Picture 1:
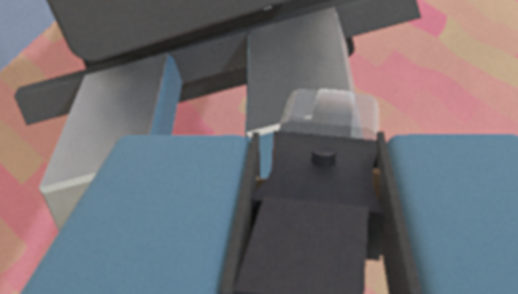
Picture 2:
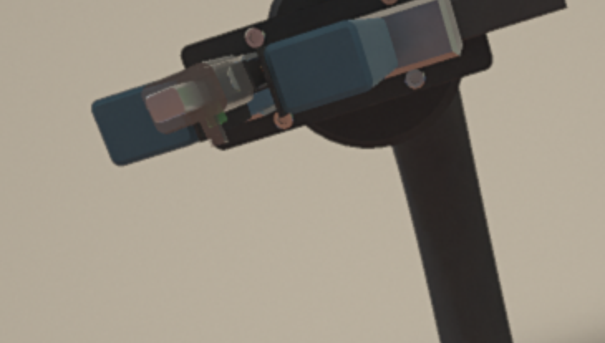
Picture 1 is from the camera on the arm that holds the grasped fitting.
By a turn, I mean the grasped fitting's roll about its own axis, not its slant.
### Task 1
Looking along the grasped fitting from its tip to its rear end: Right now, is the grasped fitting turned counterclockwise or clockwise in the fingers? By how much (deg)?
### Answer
counterclockwise, 4.2°
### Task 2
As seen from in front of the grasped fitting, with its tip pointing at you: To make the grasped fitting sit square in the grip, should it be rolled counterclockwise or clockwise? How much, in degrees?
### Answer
clockwise, 4.2°
